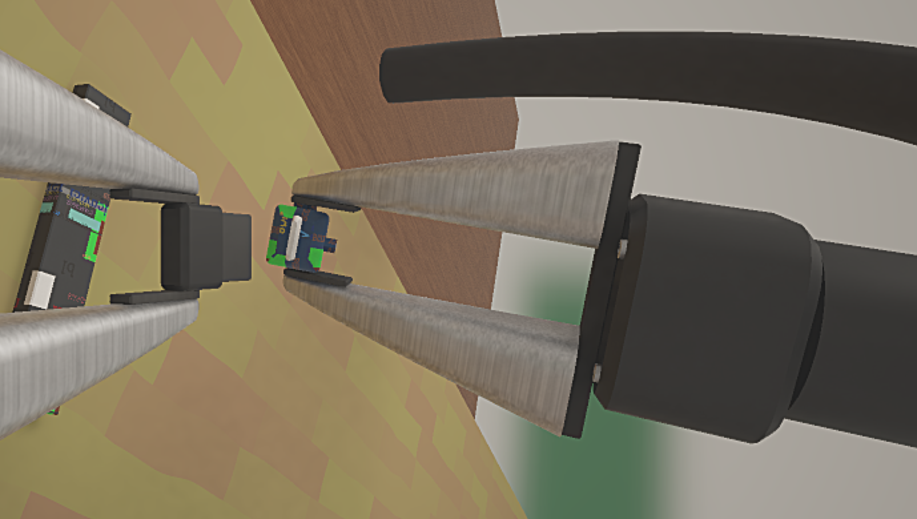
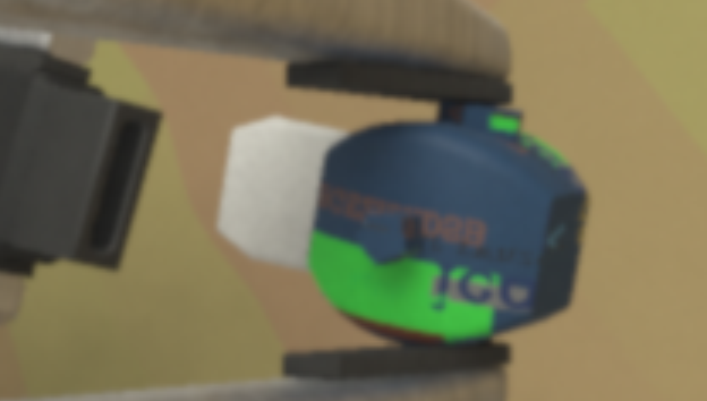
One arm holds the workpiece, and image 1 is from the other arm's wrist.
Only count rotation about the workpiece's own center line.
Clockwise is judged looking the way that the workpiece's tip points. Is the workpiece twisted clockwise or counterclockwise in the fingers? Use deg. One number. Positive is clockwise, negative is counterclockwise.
-4
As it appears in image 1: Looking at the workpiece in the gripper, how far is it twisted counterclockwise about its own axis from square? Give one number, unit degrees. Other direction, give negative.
-4
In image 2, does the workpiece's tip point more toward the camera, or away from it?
away
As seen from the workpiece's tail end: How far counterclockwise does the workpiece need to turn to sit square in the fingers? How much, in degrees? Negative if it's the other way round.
-4
